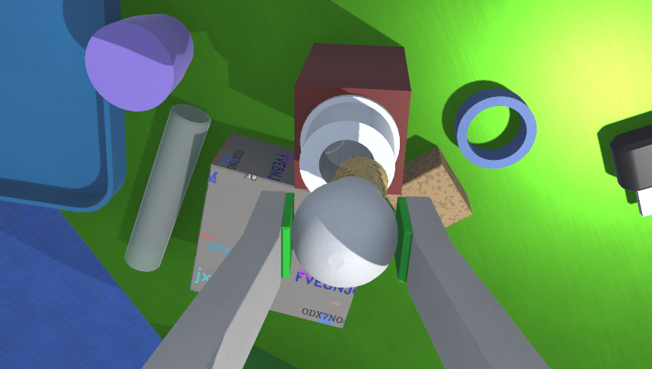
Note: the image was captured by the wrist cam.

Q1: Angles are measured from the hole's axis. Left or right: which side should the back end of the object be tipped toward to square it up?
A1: Right

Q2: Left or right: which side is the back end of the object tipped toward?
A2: Left

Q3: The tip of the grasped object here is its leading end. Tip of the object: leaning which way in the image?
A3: Right

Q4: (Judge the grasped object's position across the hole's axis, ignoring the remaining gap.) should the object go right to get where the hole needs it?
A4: no

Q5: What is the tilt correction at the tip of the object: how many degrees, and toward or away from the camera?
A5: 2° toward the camera

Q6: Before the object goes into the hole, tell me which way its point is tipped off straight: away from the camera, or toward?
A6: Away

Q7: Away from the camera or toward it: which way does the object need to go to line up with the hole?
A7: toward

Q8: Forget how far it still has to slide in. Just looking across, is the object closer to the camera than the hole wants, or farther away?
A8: farther away
